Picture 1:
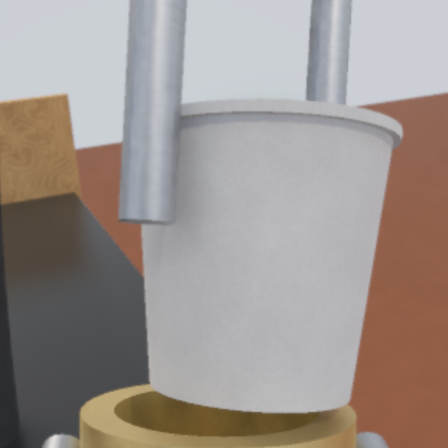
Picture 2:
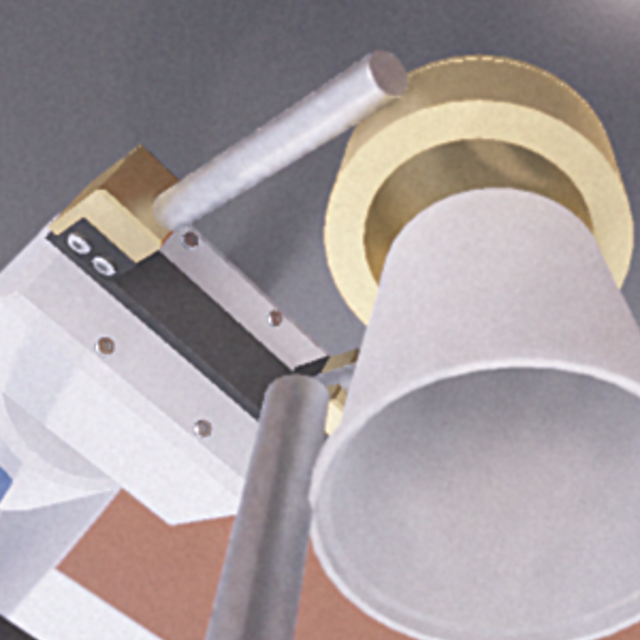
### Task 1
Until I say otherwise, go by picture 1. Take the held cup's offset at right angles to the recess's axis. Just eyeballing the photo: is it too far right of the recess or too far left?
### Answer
It's too far right.
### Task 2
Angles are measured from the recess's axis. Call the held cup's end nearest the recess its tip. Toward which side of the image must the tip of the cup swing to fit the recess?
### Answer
Right
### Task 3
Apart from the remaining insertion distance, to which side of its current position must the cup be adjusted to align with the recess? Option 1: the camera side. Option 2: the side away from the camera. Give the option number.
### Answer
2
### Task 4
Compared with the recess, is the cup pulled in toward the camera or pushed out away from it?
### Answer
Pulled in
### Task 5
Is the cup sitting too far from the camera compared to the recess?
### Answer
No
